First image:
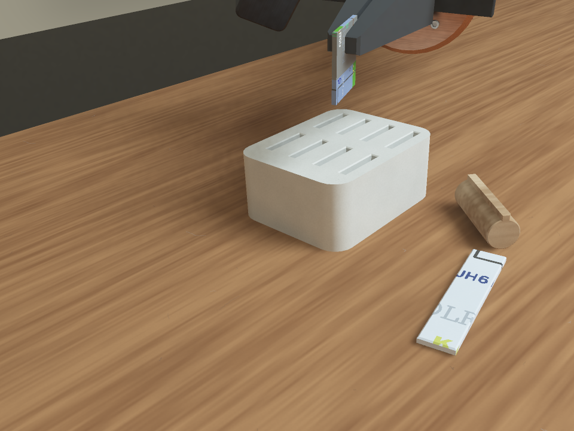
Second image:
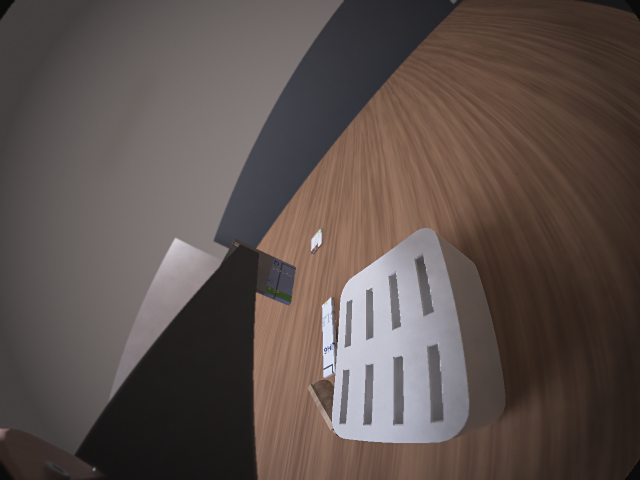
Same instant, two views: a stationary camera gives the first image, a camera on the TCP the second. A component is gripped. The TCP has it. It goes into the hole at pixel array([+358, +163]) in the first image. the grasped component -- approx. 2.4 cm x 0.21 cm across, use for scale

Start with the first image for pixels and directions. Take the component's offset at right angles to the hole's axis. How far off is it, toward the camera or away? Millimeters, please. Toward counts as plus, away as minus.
+2 mm
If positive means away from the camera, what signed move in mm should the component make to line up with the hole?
+2 mm
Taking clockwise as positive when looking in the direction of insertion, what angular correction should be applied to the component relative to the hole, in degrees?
17°
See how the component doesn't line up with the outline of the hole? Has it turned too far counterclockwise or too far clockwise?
counterclockwise
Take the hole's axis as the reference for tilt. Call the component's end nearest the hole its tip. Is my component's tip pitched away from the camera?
Yes.
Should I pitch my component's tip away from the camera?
No.
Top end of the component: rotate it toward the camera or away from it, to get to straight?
Away
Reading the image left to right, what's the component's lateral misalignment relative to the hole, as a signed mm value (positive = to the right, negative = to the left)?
-7 mm
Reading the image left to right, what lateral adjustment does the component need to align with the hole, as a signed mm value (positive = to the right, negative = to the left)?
+7 mm
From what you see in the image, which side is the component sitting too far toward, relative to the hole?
The left
